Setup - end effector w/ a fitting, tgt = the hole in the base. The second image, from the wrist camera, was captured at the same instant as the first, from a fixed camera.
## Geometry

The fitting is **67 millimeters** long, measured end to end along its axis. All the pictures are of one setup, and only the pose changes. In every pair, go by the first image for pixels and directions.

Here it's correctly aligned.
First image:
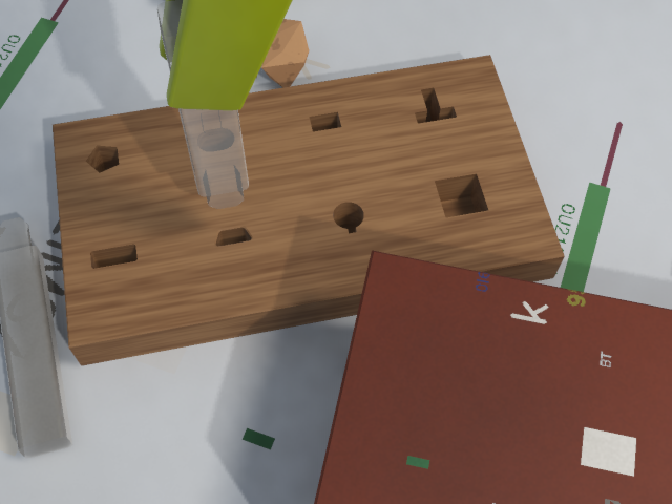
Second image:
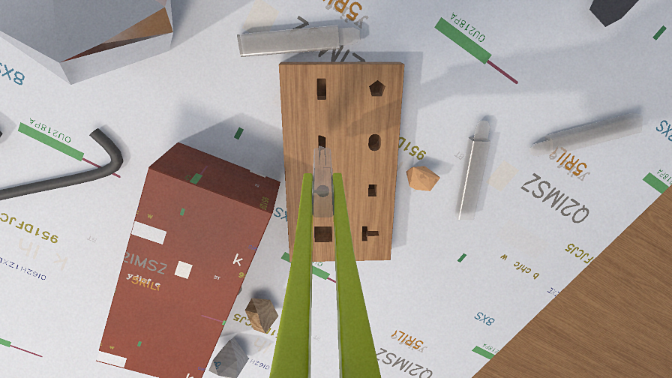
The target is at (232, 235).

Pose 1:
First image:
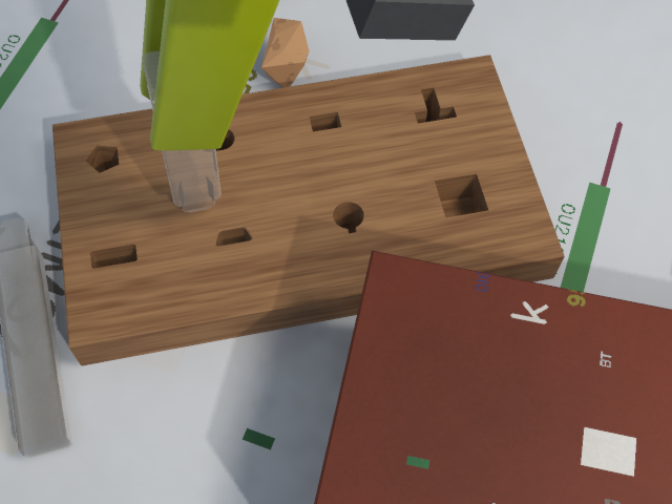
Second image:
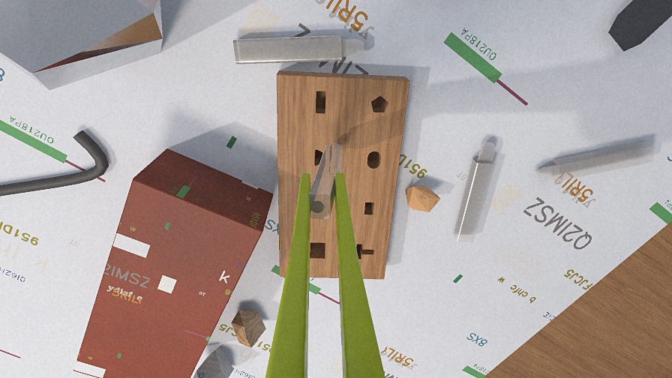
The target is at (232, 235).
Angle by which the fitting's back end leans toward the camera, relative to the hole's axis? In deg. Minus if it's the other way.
7
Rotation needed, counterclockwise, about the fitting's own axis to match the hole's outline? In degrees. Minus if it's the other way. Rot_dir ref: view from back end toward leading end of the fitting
-3

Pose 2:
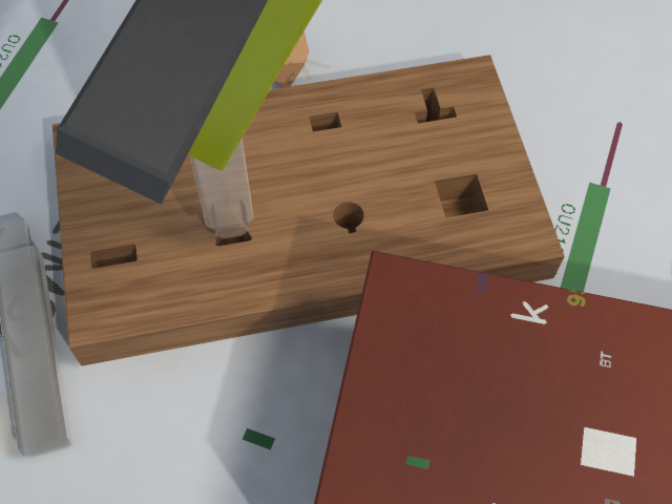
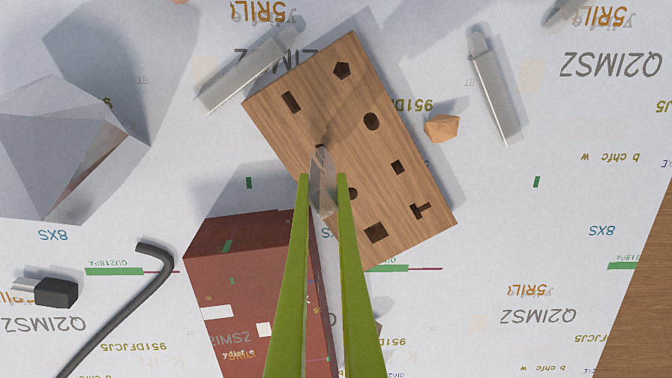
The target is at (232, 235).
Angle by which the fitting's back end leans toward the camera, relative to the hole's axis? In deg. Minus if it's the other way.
0
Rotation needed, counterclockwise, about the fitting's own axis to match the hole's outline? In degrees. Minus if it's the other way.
0

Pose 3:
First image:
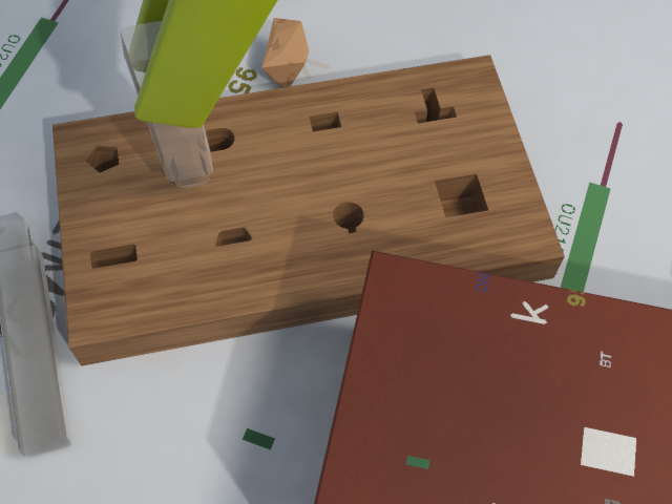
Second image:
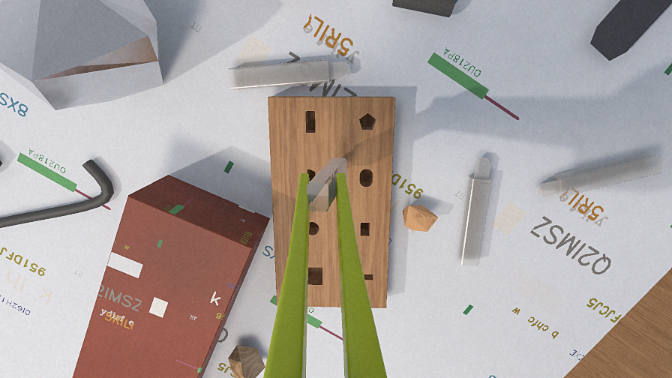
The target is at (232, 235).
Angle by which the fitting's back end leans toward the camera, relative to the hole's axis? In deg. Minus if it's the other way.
7
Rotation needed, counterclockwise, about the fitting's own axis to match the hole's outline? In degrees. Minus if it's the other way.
0

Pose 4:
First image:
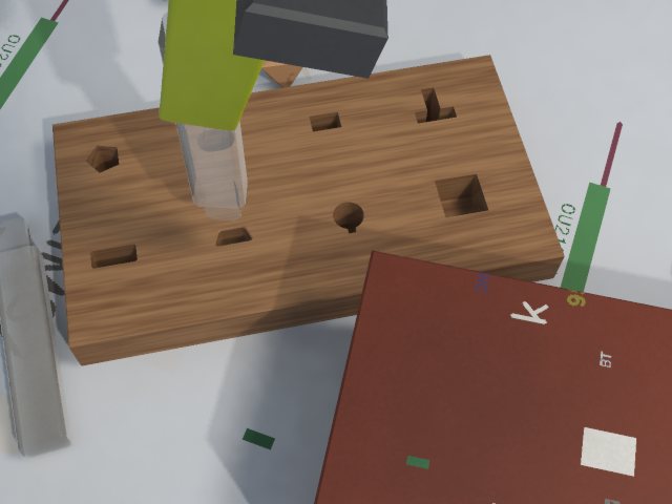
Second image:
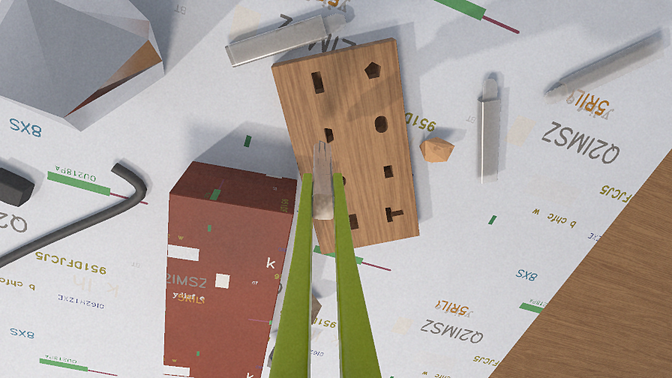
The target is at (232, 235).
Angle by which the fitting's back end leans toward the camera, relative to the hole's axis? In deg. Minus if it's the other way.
1
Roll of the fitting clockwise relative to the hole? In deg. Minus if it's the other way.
14
